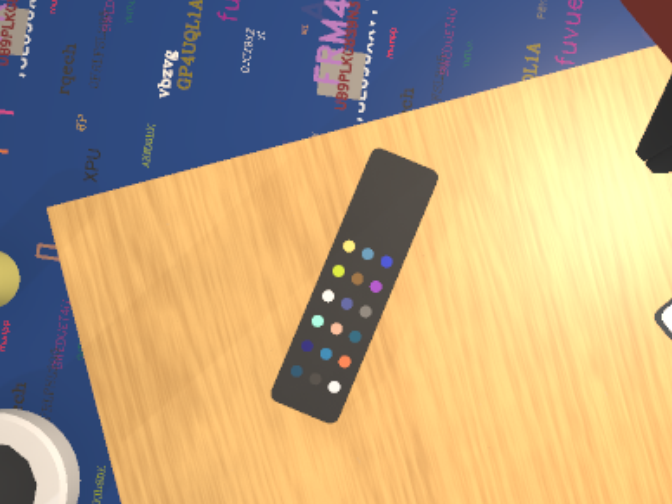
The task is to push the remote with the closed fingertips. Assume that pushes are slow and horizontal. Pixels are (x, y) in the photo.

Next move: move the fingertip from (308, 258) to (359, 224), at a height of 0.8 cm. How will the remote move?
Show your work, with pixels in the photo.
In the photo, it goes mostly right.
The center of mass is at (355, 285).
The push's line passes above the center of mass.
Pushing right, above the center of mass, turns it clockwise.
Answer: It slides, and turns clockwise by about 10° (seen from above).
